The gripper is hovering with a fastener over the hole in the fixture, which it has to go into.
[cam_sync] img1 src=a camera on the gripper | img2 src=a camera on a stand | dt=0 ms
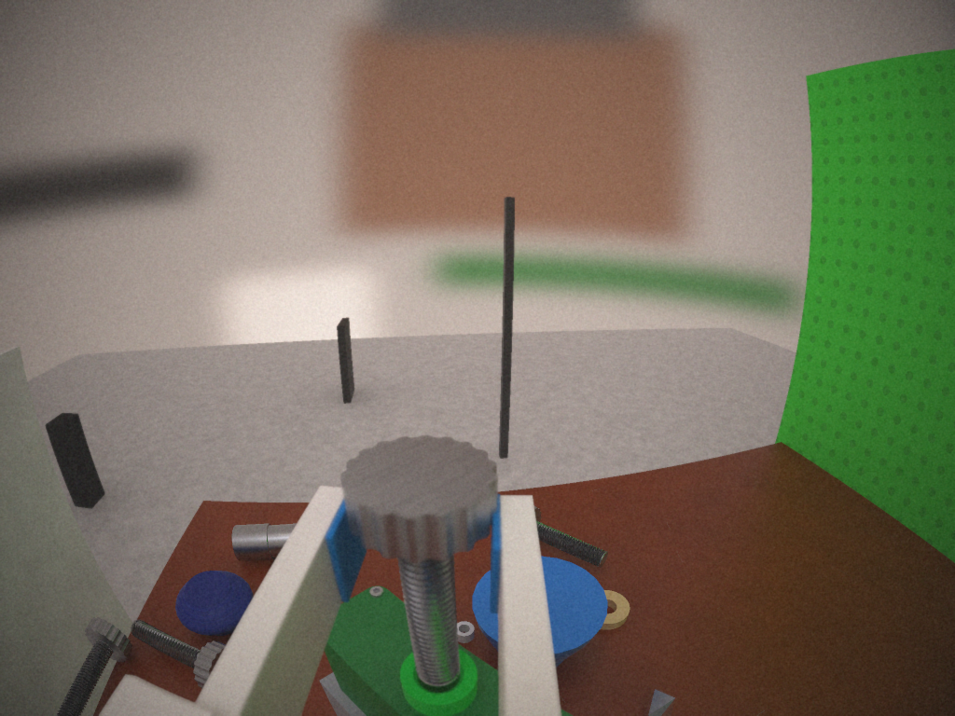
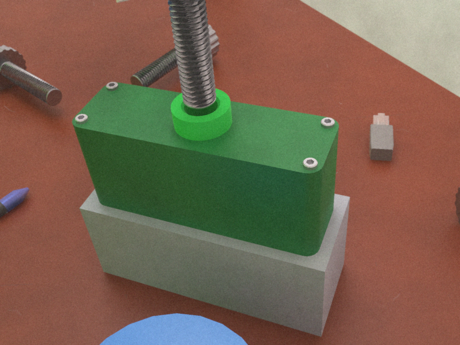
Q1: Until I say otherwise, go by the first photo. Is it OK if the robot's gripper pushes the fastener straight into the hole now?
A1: Yes. It's lined up and straight, so guide it straight in.
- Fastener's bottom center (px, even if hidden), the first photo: (438, 670)
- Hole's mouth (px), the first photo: (438, 673)
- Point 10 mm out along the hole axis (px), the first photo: (436, 660)
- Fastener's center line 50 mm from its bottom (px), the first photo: (428, 583)
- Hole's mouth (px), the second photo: (200, 104)
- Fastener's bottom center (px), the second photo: (199, 100)
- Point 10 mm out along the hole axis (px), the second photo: (198, 86)
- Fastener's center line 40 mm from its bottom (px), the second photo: (189, 22)
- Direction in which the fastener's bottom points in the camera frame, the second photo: [0.07, 0.73, 0.67]
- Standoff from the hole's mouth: 2 mm
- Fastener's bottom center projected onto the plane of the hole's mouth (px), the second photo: (200, 104)
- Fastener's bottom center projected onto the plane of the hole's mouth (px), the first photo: (438, 673)

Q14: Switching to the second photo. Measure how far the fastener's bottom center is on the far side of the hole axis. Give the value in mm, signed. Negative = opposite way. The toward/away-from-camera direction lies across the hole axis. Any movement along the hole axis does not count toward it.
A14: 0
